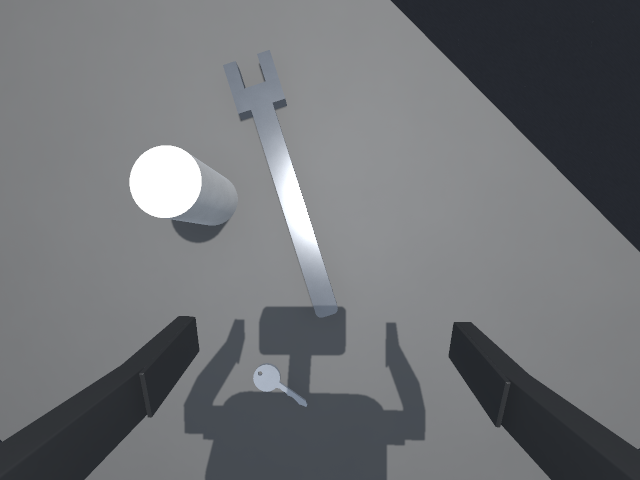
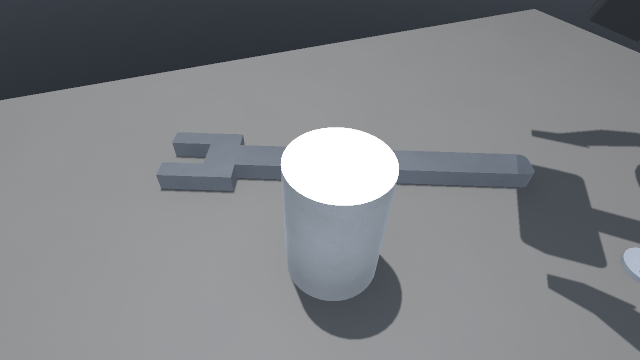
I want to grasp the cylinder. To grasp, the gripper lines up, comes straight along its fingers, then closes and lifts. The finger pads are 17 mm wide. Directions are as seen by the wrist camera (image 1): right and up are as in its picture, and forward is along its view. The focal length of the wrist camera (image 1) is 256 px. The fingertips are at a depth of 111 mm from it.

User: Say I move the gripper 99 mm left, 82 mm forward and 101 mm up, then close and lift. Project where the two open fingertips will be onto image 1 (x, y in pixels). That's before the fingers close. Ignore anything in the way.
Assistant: [118, 161] and [262, 162]

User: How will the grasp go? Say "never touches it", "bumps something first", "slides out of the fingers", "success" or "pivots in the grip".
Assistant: success
